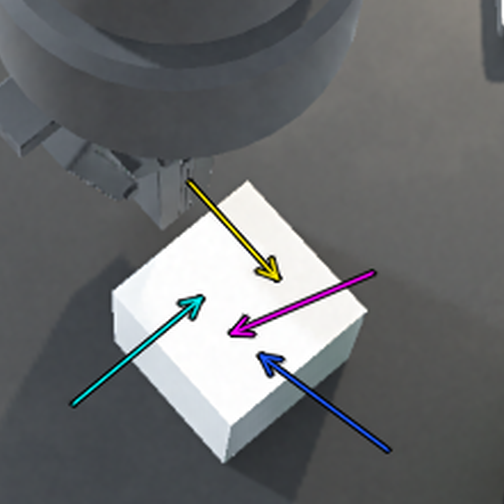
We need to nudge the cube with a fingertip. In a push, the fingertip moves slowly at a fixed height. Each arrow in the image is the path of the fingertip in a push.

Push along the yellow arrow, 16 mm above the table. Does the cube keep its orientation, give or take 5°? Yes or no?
No
